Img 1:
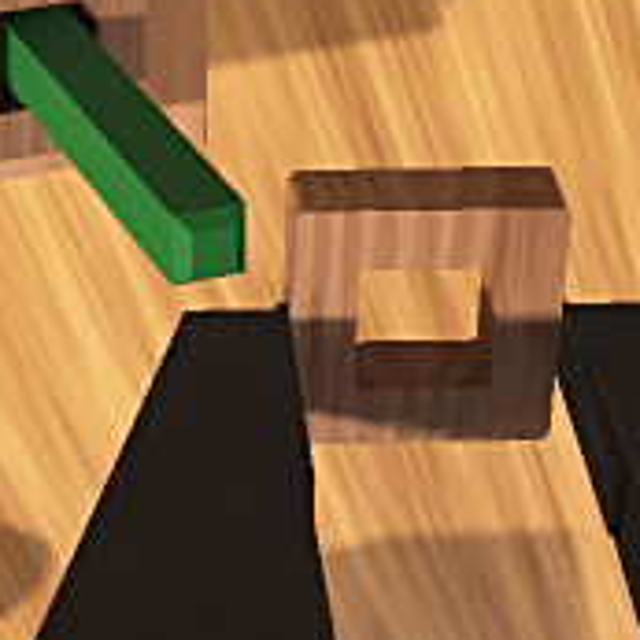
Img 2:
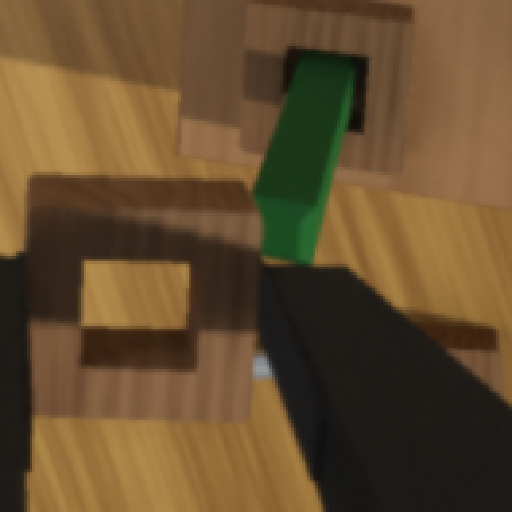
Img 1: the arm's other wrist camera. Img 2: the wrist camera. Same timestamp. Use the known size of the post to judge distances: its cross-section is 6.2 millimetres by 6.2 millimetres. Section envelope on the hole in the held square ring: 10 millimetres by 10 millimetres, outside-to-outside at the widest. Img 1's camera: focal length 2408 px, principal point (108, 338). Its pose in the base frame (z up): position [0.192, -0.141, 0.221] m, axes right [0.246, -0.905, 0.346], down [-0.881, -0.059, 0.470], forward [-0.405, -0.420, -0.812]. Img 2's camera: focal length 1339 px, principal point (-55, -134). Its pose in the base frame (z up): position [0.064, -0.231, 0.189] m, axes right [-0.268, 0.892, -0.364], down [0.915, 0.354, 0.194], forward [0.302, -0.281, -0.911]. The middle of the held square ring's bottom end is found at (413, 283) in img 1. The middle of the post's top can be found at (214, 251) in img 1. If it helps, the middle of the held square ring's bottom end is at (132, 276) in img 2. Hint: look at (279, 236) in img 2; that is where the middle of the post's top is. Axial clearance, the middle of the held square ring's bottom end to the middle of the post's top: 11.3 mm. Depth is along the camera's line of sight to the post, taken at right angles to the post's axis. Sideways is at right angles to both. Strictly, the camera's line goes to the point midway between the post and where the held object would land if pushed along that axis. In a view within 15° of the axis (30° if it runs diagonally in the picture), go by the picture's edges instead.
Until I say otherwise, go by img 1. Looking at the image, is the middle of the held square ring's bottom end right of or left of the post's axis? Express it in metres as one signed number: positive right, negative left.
0.009
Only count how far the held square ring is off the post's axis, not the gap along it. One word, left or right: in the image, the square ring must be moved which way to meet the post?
left
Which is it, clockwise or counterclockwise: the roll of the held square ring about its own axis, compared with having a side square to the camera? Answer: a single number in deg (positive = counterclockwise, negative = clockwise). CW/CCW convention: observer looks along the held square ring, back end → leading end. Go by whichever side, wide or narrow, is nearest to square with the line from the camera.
-15
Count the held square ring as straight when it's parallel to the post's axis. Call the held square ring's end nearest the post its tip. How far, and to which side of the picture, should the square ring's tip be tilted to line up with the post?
16° to the left
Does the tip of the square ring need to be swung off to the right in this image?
No.
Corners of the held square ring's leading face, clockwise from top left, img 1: (286, 168), (555, 163), (533, 391), (279, 395)
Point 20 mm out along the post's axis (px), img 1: (323, 376)
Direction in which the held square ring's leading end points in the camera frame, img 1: [-0.02, -0.52, 0.86]
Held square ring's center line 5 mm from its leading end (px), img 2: (138, 305)
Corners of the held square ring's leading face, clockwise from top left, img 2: (26, 172), (248, 178), (235, 378), (20, 371)
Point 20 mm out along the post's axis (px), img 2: (245, 346)
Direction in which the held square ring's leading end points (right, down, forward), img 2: [0.04, -0.20, 0.98]
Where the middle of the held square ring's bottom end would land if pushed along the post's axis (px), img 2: (160, 221)
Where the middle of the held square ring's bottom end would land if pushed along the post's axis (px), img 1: (348, 217)
